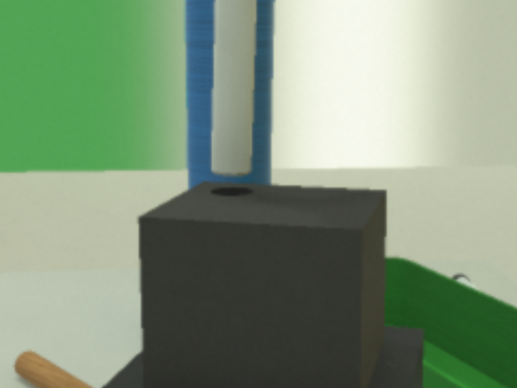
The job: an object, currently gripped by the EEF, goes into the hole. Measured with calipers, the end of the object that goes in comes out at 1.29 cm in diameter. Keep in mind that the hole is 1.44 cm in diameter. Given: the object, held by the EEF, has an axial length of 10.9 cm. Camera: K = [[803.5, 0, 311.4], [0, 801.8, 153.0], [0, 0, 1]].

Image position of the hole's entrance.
[232, 191]

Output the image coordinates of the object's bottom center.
[231, 172]

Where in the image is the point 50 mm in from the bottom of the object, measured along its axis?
[235, 16]

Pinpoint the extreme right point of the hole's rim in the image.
[254, 191]

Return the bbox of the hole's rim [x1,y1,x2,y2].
[209, 187, 253, 195]

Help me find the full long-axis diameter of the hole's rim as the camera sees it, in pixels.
44 px

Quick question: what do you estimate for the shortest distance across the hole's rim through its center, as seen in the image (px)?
9 px

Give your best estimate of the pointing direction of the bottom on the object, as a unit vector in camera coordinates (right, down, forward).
[-0.04, 0.99, 0.15]

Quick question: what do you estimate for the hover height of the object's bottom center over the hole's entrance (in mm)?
6.4 mm

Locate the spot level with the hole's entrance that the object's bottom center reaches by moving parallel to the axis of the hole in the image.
[231, 191]

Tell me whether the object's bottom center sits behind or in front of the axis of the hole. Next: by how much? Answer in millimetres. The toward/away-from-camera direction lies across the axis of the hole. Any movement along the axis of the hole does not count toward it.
Hard to tell from this view: probably between 4.0 mm in front and 11.0 mm behind. I'd look again from closer, or from another side.

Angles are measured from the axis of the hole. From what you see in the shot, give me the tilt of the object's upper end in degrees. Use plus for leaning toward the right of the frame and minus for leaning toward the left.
2°

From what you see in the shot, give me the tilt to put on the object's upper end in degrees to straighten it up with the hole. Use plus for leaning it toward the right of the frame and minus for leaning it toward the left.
-2°

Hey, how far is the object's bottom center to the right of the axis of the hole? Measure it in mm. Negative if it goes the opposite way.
-0.2

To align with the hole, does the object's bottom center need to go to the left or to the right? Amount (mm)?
right, 0.2 mm
